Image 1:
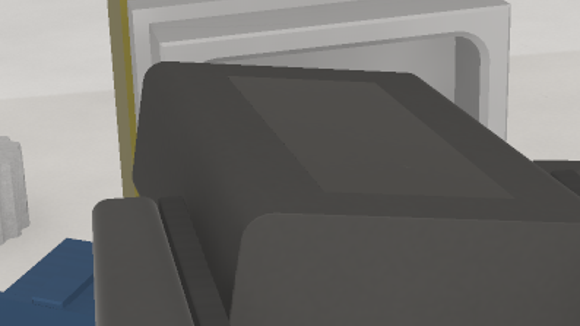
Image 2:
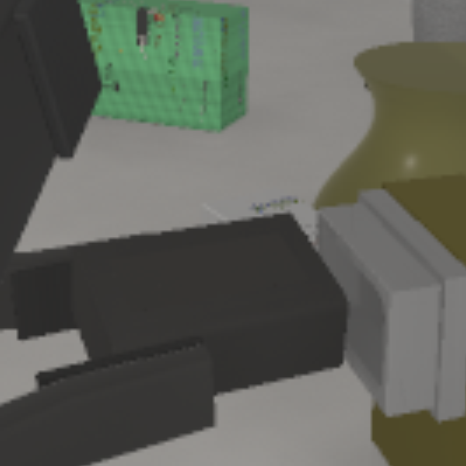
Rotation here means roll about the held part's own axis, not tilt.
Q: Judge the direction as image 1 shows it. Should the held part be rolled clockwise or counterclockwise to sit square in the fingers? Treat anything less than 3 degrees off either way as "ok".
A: counterclockwise
